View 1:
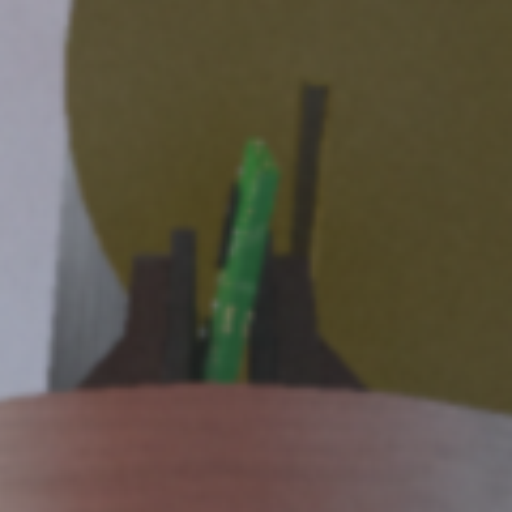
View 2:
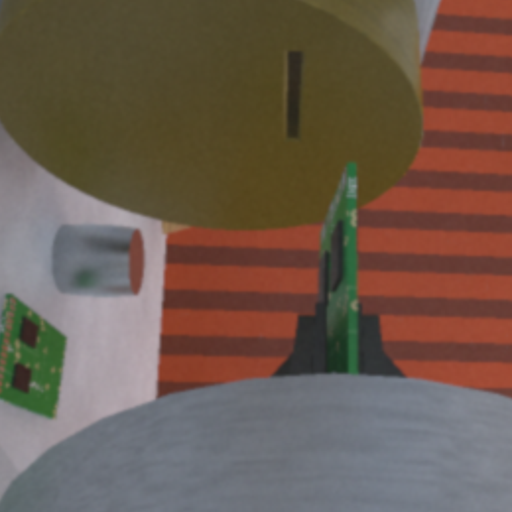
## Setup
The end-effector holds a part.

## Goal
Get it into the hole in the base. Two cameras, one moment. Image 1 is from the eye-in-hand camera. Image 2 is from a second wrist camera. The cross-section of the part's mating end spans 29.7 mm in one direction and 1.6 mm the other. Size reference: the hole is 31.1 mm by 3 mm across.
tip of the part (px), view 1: (228, 272)
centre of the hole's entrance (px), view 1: (305, 205)
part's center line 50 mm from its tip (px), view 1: (227, 368)
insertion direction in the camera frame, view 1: [0.00, -0.10, 1.00]
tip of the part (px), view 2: (336, 200)
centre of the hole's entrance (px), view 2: (293, 101)
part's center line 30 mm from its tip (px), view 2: (335, 341)
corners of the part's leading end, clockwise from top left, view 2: (347, 161), (356, 162), (327, 231), (320, 231)
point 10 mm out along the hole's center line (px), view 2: (292, 138)
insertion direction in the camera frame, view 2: [0.00, -0.94, 0.35]
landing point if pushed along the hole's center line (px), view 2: (336, 87)
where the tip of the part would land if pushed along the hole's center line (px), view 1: (228, 241)
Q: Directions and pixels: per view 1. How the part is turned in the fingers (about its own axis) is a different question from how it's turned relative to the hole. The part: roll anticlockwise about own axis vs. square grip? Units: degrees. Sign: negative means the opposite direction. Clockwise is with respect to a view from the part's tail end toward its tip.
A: -12
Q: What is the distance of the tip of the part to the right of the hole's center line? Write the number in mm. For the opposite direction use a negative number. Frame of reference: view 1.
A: -9.9
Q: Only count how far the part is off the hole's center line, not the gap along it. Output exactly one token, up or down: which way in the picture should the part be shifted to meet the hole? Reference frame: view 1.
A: up
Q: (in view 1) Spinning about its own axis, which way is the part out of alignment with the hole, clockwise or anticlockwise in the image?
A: It's out clockwise.
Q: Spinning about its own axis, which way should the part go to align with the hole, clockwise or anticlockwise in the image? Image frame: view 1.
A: It should go anticlockwise.
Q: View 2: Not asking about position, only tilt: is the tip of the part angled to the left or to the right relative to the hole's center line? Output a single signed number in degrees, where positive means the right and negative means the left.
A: 0
